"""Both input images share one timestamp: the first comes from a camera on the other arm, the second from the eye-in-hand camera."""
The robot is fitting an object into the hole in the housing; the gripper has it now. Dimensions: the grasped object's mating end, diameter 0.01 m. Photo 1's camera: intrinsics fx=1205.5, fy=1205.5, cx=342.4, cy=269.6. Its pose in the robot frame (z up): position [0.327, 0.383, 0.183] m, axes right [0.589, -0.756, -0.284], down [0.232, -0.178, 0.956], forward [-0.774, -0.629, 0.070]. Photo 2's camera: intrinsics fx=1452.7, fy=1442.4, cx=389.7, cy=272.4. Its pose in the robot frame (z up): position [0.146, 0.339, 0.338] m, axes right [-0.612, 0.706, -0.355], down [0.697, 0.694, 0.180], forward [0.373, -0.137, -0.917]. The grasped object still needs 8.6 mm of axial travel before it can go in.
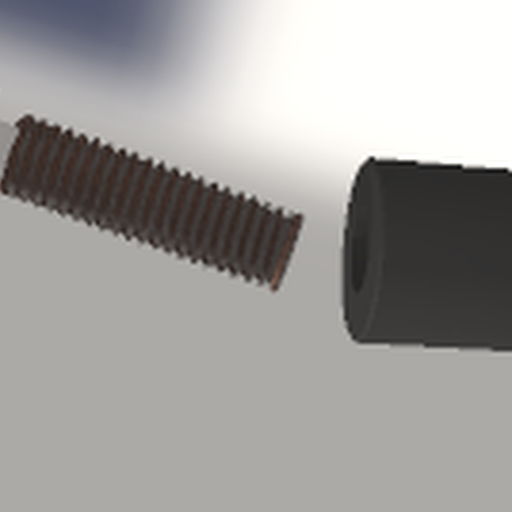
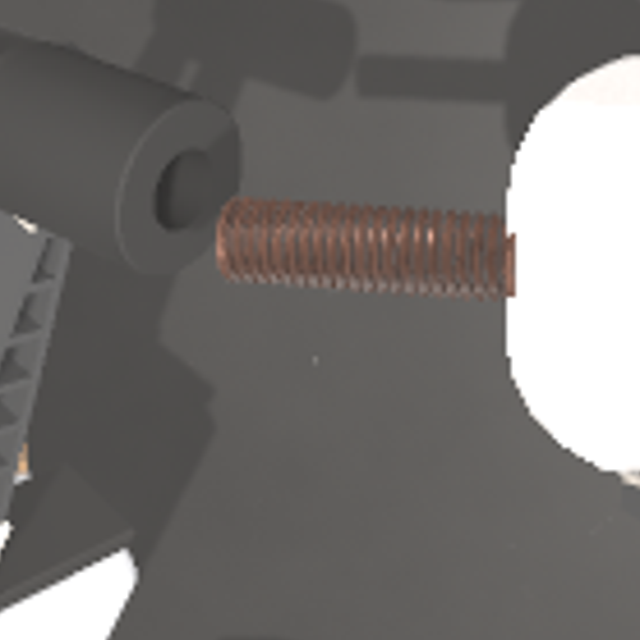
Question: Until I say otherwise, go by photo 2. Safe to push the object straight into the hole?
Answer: Not yet. Tilt the object's rear end 17° toward the bottom of the picture and 10° toward the viewer, pivoting on its tip. Move the object 3.1 mm toward the top of the picture. Then guide it straight in.
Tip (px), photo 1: x=290, y=253
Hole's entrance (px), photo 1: x=359, y=249
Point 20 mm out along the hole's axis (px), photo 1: x=189, y=237
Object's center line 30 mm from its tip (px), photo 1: x=43, y=164
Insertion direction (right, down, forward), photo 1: [0.98, 0.07, 0.19]
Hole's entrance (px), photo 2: x=184, y=189
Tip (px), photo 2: x=231, y=238
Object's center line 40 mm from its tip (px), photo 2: x=580, y=263
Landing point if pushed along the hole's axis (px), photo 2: x=175, y=214
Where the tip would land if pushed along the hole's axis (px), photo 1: x=364, y=259
